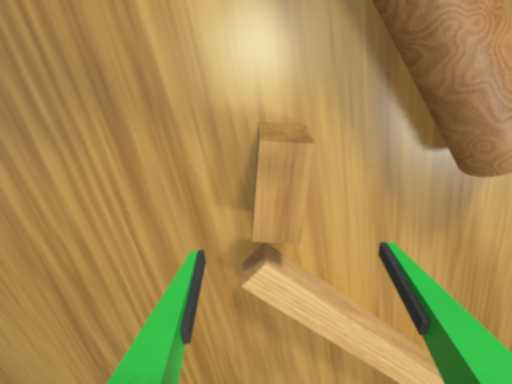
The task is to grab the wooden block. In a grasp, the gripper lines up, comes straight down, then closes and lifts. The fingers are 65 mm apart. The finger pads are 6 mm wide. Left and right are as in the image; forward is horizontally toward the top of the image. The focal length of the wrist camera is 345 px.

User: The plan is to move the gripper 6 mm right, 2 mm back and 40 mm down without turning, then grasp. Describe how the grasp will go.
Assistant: The fingers miss it, and close on air.

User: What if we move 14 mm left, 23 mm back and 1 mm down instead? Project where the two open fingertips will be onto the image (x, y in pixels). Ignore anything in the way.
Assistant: (174, 298) and (334, 291)

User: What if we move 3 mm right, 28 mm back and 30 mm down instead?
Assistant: (222, 263) and (355, 257)

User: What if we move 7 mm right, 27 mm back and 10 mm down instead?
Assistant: (227, 290) and (376, 284)
